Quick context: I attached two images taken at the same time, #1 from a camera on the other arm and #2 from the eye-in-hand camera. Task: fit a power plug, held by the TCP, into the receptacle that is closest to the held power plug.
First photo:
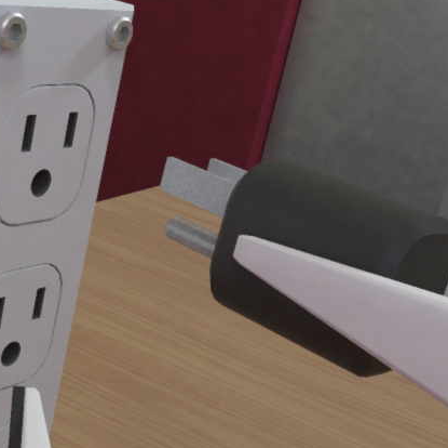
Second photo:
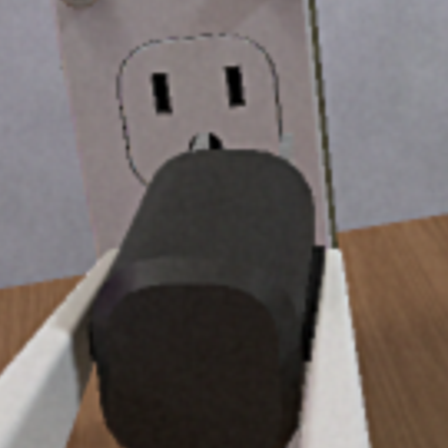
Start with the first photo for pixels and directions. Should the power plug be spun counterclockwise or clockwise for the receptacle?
Counterclockwise
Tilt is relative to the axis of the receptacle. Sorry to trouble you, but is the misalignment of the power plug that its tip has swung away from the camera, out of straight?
Yes
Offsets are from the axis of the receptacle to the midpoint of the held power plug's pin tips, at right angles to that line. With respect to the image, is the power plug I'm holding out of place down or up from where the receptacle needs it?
up
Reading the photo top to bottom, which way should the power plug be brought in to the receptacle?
Toward the bottom
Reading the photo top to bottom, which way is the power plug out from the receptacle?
Toward the top
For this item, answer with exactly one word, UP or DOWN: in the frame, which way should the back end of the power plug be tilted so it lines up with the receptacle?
UP
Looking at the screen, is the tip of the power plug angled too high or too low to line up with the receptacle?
Too high
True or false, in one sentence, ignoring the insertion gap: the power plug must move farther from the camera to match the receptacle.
False, it must not move farther from the camera.
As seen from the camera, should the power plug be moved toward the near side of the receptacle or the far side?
near
